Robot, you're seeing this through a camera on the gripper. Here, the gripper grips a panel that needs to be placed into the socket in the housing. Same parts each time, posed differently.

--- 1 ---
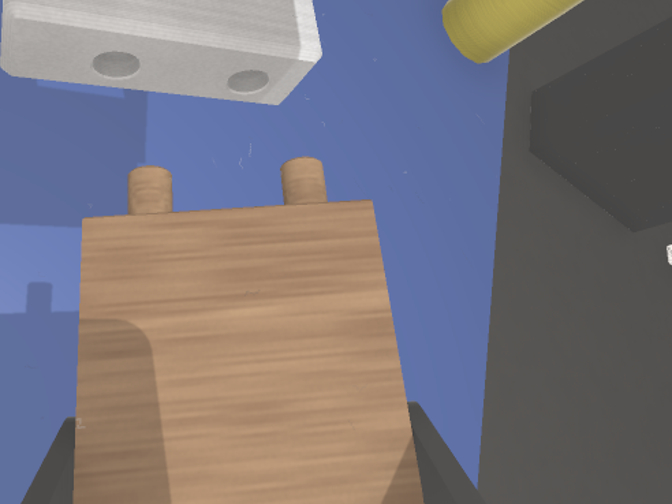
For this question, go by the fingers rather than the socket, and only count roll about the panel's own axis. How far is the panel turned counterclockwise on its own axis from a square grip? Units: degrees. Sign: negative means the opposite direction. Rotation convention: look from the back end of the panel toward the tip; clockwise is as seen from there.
-0.2

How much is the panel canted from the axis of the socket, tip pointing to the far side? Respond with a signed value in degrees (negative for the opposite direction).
1.0

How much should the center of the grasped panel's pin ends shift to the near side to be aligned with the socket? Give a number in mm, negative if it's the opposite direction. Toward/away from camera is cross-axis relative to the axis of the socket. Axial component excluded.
-4
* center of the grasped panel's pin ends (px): (226, 168)
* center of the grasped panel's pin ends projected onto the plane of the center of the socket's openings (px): (214, 62)
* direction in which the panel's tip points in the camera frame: [-0.09, -0.92, 0.38]

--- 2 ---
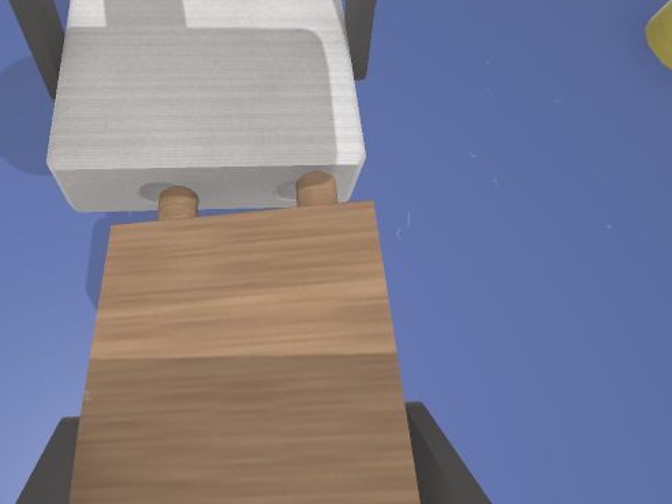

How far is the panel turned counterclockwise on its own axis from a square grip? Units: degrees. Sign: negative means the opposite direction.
11.0

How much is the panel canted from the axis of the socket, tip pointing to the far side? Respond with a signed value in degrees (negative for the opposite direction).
7.6

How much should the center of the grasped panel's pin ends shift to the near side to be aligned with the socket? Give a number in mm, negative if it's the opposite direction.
-3
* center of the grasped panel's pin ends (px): (246, 188)
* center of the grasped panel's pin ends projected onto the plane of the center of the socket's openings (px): (246, 185)
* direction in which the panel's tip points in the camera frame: [-0.01, -0.81, 0.59]

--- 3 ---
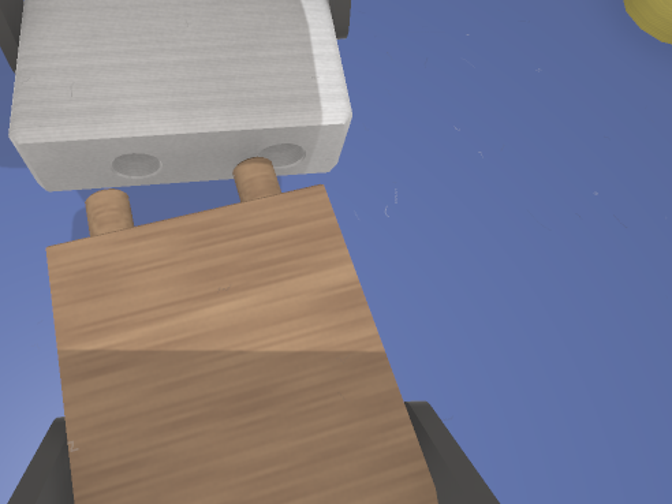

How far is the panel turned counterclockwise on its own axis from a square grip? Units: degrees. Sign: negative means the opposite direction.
0.0
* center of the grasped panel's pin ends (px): (180, 181)
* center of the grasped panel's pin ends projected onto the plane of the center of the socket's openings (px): (179, 164)
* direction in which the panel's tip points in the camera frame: [-0.27, -0.85, 0.45]

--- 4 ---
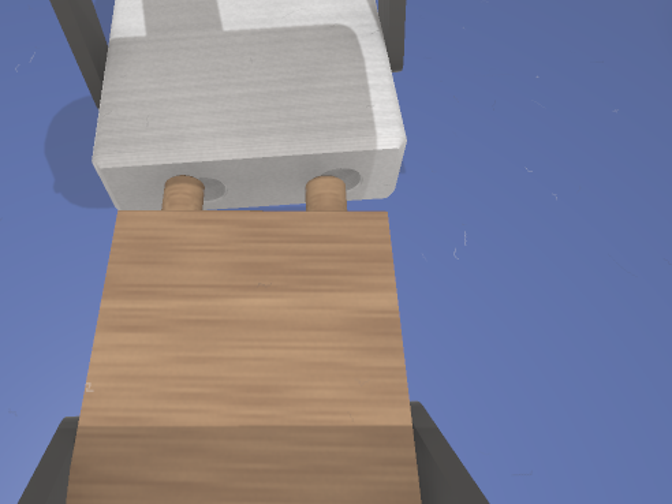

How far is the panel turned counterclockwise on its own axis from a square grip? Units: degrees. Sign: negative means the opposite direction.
3.9

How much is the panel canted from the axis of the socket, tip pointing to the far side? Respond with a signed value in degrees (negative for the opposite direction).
0.6

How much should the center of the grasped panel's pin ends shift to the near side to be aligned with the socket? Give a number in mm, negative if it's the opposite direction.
-4
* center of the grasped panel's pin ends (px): (254, 184)
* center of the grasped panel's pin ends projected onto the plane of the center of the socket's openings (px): (254, 176)
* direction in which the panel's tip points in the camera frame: [0.02, -0.83, 0.56]

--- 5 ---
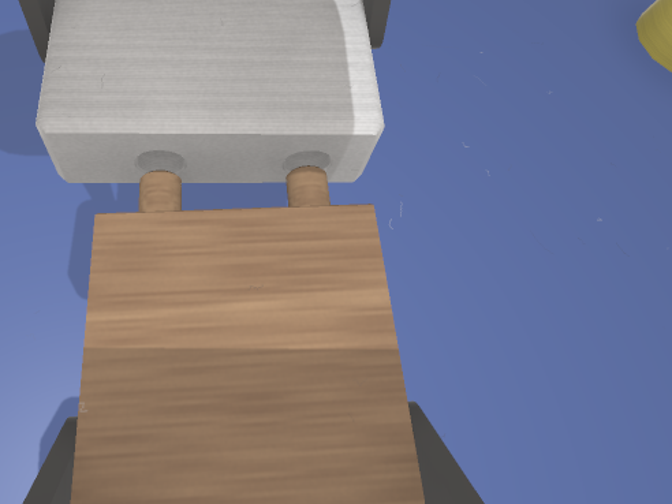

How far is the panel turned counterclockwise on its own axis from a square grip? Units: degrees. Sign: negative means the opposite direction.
0.0

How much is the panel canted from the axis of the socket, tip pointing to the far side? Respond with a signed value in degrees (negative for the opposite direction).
0.8

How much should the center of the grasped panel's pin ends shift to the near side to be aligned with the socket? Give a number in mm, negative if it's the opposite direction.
2
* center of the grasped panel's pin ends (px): (234, 176)
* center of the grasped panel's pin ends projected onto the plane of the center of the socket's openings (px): (233, 169)
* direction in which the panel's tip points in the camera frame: [-0.06, -0.87, 0.48]

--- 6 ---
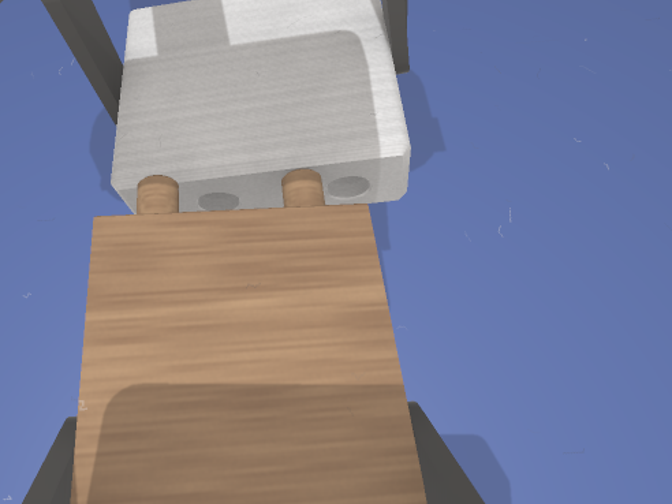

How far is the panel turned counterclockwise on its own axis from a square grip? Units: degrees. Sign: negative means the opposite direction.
0.0

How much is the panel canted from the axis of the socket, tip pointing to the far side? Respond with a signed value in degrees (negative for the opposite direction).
0.3

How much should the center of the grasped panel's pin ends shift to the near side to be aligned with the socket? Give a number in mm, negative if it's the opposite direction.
-11
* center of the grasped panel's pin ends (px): (230, 180)
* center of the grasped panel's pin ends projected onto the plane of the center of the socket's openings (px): (230, 172)
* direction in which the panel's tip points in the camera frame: [-0.08, -0.85, 0.52]

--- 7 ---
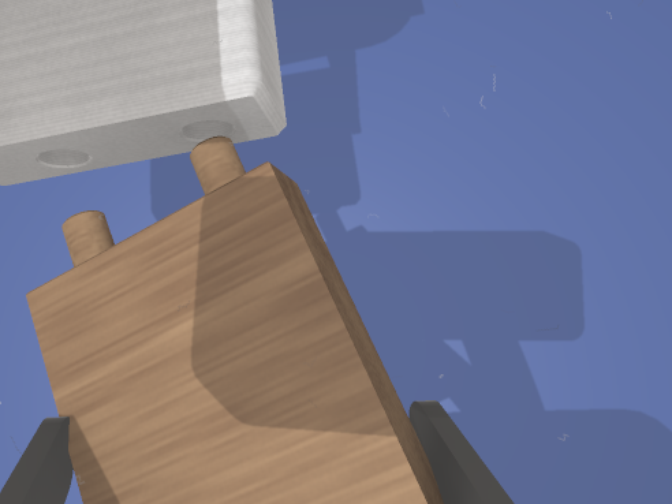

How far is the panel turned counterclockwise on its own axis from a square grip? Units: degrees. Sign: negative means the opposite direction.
23.8

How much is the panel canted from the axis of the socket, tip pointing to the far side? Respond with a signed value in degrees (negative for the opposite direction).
7.2

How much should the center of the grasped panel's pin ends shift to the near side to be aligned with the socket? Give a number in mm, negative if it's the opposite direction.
3
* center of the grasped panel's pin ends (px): (144, 183)
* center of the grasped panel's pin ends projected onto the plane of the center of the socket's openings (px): (143, 151)
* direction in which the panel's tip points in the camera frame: [-0.39, -0.86, 0.33]
